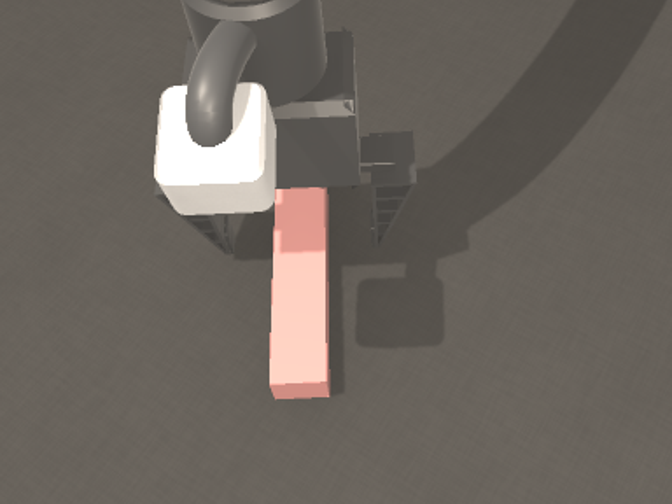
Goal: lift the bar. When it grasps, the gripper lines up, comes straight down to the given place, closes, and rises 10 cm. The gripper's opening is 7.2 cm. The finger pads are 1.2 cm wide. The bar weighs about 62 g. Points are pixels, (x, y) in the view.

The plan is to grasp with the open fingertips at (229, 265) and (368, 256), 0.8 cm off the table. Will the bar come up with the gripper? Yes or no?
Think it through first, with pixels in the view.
Way in: clear.
The fingers overlap it by 1.2 cm from their tips.
Width at the pads: 2.5 cm
Once gripped, the pads press on it head-on.
Weight: about 62 g
Center of mass: (301, 267), 0.5 cm horizontally from the middle of where it's gripped
The pads can hold that.
Answer: Yes
